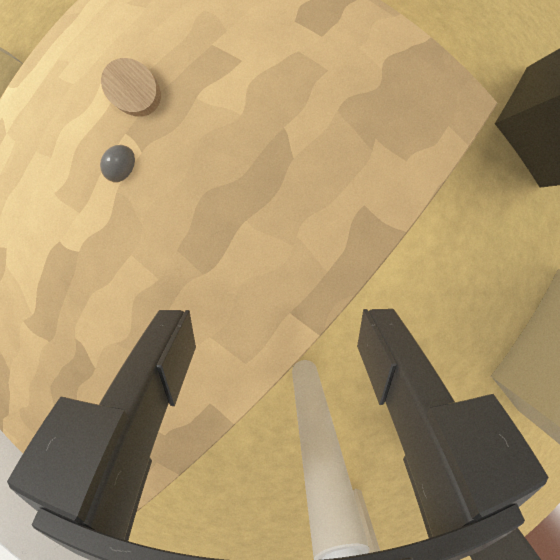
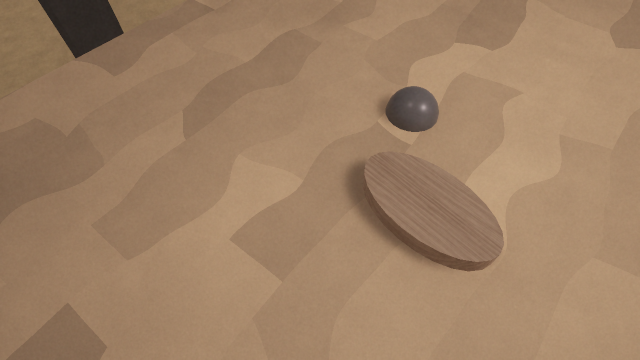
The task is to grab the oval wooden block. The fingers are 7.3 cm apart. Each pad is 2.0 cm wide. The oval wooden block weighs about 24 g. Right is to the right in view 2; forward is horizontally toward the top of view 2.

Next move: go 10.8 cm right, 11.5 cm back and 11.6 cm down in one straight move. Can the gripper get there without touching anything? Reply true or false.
false
